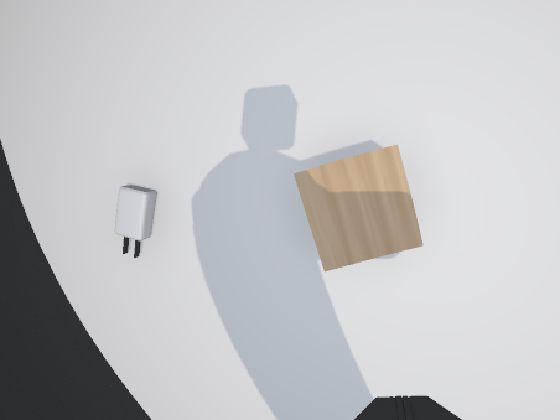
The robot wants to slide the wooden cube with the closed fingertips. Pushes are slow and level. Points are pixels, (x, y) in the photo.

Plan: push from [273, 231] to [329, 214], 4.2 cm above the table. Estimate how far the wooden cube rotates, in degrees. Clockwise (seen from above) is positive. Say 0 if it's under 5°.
0
